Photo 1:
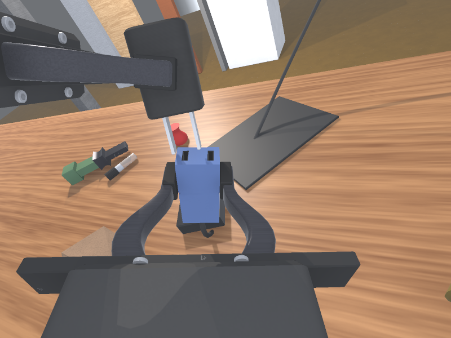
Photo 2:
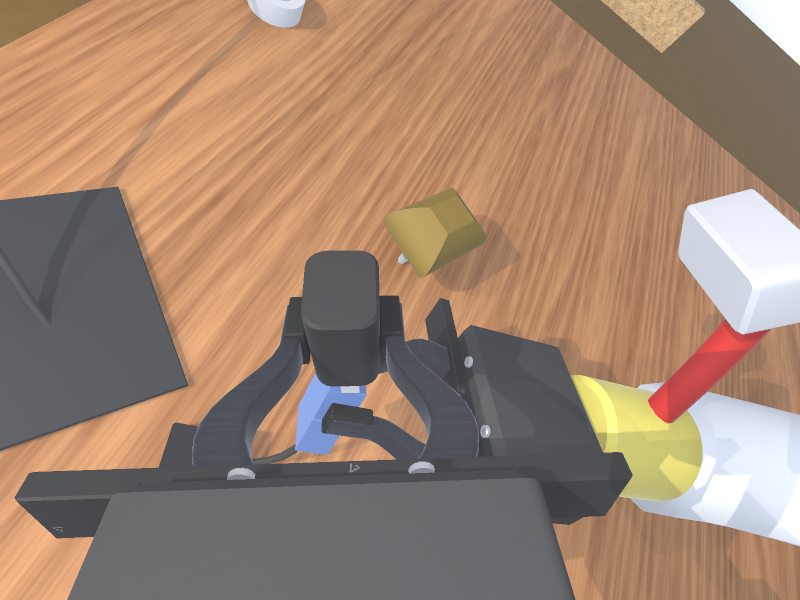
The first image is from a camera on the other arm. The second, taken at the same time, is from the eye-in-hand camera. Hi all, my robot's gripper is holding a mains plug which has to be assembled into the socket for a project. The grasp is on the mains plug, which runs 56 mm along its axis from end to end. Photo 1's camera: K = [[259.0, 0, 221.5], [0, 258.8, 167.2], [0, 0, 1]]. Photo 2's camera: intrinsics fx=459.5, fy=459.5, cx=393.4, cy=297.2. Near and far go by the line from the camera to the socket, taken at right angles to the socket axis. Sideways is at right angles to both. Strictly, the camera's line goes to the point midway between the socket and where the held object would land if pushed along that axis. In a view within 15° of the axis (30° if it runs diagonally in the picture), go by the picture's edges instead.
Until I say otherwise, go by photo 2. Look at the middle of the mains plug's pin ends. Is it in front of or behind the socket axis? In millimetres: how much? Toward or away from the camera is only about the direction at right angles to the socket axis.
4.7 mm in front
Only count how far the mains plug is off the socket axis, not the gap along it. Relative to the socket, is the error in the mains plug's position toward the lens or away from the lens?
Toward the lens
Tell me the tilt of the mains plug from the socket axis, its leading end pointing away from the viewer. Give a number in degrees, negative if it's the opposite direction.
20
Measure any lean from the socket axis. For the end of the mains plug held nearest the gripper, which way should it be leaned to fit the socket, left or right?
right
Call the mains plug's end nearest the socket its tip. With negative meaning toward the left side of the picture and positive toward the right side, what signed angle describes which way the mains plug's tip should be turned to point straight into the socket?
-15°
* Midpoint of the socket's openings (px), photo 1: [197, 155]
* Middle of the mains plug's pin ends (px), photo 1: [187, 150]
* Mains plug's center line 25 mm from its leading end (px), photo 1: [174, 99]
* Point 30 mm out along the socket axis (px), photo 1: [194, 100]
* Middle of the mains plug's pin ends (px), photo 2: [350, 375]
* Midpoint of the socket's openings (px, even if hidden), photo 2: [348, 368]
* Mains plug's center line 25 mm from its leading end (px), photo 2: [347, 341]
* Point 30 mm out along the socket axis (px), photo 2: [378, 316]
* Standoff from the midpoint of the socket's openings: 3.0 mm
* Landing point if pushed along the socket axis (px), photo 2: [347, 379]
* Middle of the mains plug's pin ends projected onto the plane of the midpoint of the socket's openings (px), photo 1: [187, 155]
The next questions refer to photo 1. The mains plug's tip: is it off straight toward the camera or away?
Toward, by 24°.
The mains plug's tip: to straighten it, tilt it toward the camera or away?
Away, by 24°.
